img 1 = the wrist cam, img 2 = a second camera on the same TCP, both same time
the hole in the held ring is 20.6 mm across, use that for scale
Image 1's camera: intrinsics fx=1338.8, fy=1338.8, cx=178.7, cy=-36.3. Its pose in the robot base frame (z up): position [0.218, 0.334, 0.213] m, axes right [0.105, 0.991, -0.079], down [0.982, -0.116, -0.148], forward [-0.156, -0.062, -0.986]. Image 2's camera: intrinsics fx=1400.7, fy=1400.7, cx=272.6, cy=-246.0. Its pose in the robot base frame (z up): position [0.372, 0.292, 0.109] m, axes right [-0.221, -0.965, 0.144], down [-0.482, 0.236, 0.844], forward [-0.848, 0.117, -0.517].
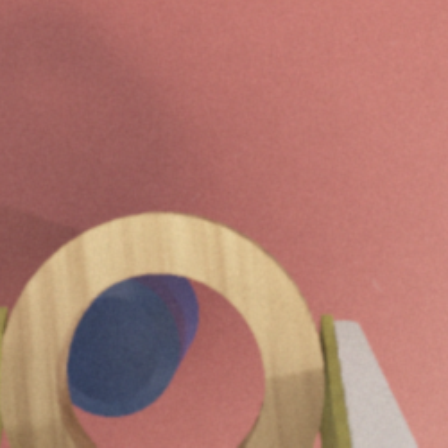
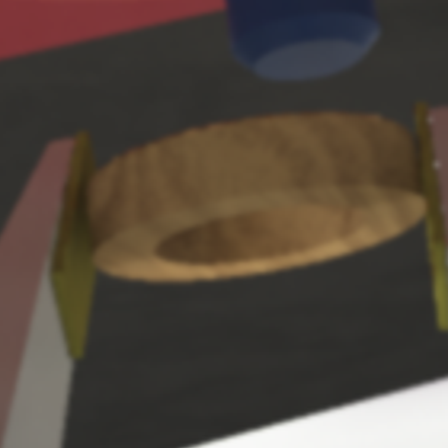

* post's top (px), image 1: (109, 348)
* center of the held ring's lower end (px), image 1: (165, 370)
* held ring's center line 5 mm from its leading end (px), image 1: (161, 378)
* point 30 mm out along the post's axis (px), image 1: (64, 395)
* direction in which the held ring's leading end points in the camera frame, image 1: [0.09, 0.15, 0.99]
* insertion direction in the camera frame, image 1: [0.08, 0.15, 0.99]
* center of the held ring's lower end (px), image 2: (251, 166)
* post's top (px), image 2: (309, 60)
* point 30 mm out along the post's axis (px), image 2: (361, 378)
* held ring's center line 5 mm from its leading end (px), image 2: (259, 218)
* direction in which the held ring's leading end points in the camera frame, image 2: [-0.15, -0.84, 0.52]
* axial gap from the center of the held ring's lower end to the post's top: 9.7 mm
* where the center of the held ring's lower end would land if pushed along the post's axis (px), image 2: (238, 70)
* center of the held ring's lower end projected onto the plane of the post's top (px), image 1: (173, 357)
